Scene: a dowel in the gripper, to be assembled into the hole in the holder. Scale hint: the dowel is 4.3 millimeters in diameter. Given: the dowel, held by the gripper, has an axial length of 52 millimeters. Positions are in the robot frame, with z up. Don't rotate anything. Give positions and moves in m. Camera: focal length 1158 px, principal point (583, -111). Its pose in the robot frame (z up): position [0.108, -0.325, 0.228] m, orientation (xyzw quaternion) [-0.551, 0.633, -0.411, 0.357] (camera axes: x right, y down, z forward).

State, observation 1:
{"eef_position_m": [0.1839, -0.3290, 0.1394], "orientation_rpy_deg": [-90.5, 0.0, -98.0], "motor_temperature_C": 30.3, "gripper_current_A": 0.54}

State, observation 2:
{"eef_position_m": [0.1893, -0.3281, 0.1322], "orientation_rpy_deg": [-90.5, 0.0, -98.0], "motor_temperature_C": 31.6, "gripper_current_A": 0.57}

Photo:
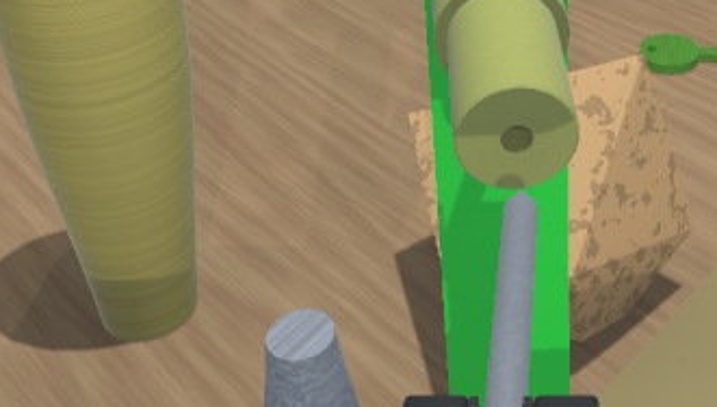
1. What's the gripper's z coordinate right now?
0.1322 m
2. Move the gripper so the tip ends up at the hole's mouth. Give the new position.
[0.2009, -0.3285, 0.1326]
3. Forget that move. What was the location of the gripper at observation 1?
[0.1839, -0.3290, 0.1394]
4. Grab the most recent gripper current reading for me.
0.57 A
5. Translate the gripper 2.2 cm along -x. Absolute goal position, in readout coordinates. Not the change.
[0.1673, -0.3281, 0.1322]
